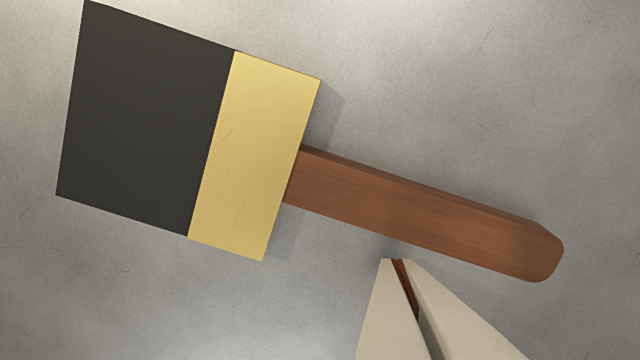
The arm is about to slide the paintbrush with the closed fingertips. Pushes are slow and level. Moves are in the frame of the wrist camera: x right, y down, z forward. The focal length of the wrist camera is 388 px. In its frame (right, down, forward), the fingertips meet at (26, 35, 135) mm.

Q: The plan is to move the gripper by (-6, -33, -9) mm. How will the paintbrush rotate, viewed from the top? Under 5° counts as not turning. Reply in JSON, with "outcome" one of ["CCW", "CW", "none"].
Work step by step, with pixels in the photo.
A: The push goes from (394, 279) to (380, 184).
In the photo, it goes mostly up.
The center of mass is at (267, 163).
The push's line passes right of the center of mass.
Pushing up, right of the center of mass, turns it counterclockwise.
Answer: {"outcome": "CCW"}

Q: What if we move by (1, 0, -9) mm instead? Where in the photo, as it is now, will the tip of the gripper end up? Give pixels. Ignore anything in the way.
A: (401, 286)

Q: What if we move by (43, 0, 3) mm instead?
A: (512, 277)
